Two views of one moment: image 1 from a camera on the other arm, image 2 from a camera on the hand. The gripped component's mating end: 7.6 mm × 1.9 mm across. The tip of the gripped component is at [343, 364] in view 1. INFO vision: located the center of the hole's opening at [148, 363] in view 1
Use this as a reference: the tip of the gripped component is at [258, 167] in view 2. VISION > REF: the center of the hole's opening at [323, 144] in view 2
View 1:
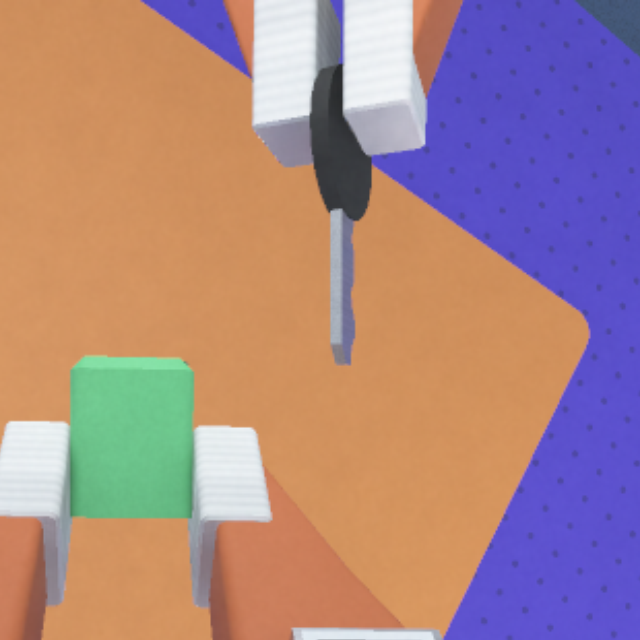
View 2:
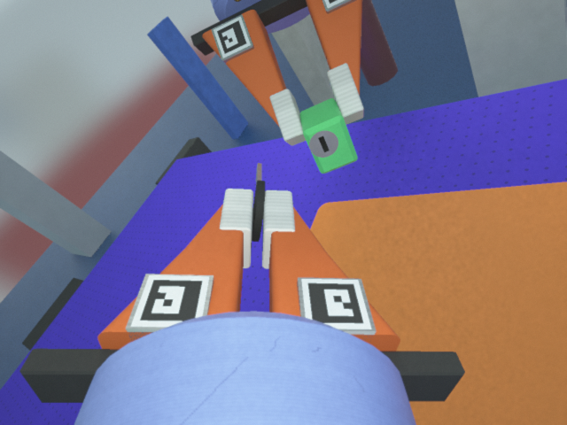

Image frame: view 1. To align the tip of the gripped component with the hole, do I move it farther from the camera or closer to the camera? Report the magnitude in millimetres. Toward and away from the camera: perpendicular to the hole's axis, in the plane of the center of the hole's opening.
2.9 mm closer

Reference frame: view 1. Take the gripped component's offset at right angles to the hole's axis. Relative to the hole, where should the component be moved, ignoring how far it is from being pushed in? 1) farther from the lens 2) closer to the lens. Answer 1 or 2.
2

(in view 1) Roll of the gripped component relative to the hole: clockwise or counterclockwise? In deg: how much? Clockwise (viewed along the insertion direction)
34 degrees clockwise
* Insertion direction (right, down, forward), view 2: [-0.04, -0.60, 0.80]
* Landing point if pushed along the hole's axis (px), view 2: [258, 167]

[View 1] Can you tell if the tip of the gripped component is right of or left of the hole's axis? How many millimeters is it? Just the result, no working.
32.4 mm right

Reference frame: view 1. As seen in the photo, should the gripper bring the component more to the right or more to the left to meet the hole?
It should bring it more to the left.
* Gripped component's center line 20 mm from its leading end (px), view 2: [258, 189]
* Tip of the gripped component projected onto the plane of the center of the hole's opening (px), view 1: [343, 365]
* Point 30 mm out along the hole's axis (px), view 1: [149, 181]
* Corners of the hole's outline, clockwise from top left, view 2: [318, 137], [323, 135], [329, 150], [324, 152]
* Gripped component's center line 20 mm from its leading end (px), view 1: [343, 243]

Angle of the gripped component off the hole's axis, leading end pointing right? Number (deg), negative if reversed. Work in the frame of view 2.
-1

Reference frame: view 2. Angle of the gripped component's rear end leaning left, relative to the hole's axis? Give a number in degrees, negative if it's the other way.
-1
